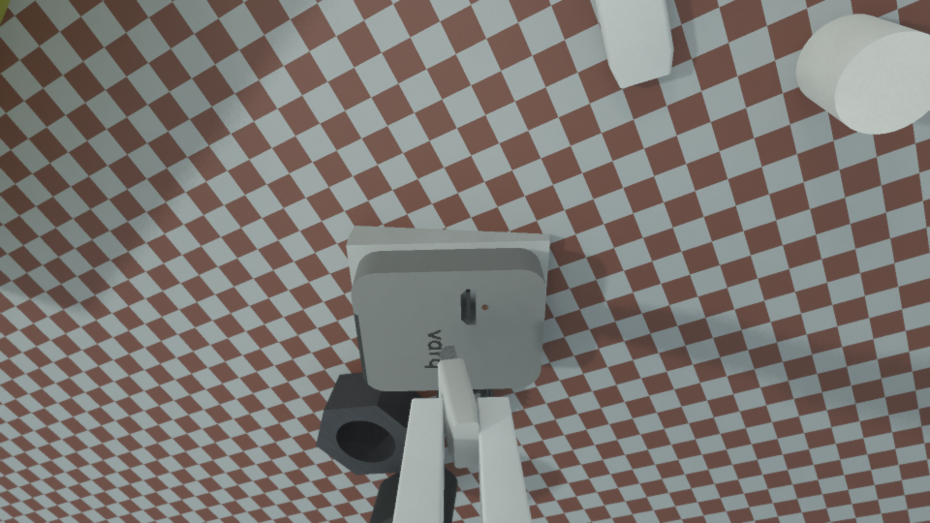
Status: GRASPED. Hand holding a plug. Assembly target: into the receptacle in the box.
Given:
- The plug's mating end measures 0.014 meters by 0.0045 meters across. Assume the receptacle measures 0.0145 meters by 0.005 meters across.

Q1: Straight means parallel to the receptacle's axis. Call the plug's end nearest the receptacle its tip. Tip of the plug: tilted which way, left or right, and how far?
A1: 8° to the left

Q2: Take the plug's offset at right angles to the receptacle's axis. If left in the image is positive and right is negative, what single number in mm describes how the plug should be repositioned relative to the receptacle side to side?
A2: -6.9 mm

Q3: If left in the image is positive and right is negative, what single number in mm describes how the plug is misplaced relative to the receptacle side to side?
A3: +6.9 mm

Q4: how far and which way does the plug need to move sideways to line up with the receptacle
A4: 6.9 mm right

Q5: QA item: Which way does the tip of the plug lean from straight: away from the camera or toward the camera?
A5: The tip leans 8° away from the camera.

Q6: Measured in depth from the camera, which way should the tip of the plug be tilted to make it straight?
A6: Toward the camera

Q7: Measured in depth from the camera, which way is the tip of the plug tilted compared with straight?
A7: Away from the camera

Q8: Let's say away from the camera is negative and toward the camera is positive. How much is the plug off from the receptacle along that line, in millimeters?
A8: -6.6 mm

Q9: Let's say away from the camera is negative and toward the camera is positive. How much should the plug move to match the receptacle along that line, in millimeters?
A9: +6.6 mm

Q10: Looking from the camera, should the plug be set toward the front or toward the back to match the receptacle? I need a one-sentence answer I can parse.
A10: It should be set toward the front.
